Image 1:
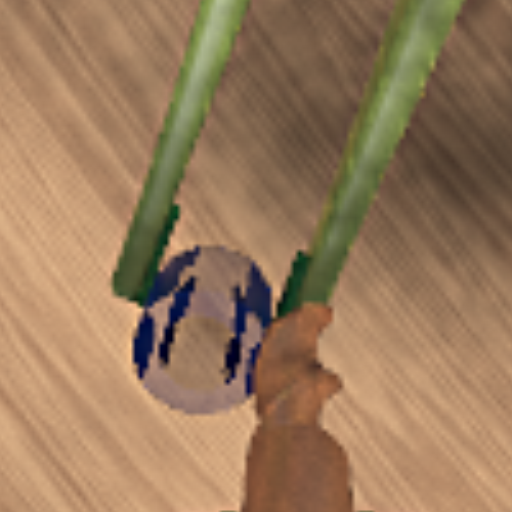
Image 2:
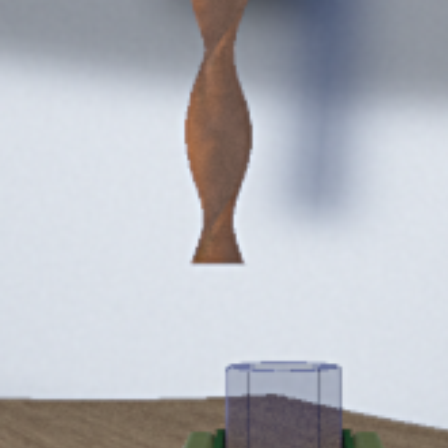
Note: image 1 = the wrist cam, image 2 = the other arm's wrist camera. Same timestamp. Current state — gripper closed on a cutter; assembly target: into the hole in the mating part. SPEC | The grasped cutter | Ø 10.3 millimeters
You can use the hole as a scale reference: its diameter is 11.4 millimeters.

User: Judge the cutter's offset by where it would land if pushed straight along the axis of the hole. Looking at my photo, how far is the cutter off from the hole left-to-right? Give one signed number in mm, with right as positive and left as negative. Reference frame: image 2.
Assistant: -10.0 mm
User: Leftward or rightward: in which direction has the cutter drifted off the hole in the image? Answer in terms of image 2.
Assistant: Leftward
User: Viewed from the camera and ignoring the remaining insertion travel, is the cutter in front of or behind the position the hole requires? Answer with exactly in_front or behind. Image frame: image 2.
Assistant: in_front
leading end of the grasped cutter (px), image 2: (218, 264)
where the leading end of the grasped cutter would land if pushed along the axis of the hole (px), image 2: (217, 375)
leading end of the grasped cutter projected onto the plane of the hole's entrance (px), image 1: (299, 290)
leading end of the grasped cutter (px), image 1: (297, 327)
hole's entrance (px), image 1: (199, 353)
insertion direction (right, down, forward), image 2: [0.00, 0.96, -0.27]
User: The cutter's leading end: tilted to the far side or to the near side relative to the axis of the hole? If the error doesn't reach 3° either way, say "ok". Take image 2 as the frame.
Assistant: ok
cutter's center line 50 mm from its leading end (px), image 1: (297, 483)
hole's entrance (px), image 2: (283, 366)
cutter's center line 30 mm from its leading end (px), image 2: (219, 65)
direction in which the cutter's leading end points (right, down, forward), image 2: [0.01, 0.97, -0.25]
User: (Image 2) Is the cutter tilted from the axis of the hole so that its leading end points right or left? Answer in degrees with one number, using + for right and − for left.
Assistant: 1
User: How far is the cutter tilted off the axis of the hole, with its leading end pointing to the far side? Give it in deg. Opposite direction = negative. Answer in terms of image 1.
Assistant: 1
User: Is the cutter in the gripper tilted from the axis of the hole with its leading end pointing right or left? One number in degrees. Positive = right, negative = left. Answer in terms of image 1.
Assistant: -1
